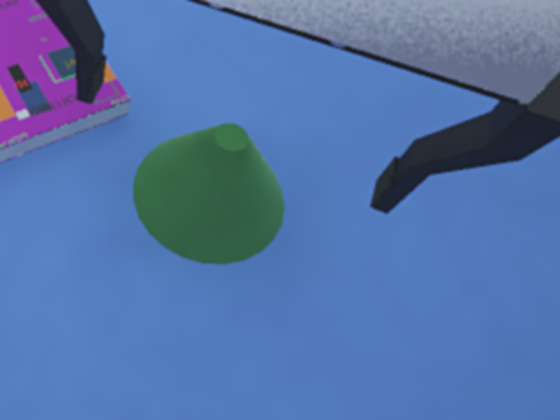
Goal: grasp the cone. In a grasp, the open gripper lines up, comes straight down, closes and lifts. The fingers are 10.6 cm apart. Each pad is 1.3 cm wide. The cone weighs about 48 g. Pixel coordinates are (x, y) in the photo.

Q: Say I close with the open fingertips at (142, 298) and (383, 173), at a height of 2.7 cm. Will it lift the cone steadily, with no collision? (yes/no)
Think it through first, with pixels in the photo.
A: Way in: clear.
Between the pads: nothing. They close 1.2 cm to the side of it.
Answer: no
